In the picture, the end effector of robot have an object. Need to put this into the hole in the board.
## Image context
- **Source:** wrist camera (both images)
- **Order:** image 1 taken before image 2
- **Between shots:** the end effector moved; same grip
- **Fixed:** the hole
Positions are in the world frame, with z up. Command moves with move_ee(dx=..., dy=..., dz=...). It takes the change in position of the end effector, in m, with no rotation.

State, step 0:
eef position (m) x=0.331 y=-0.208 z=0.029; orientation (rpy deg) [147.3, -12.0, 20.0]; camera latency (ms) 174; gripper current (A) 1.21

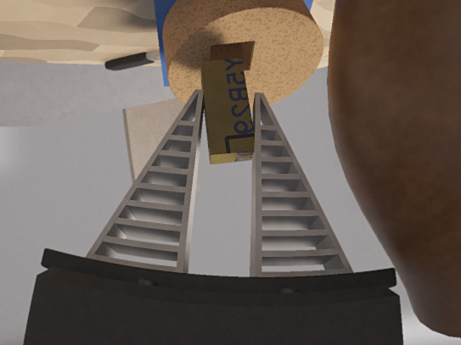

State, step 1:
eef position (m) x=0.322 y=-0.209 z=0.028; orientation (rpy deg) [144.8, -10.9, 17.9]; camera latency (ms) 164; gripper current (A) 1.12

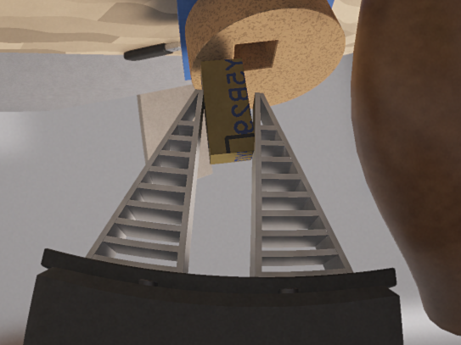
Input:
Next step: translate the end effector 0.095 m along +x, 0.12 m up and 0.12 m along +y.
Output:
move_ee(dx=0.095, dy=0.120, dz=0.120)

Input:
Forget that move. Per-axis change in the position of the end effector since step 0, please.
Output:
x=-0.009 y=-0.001 z=-0.001
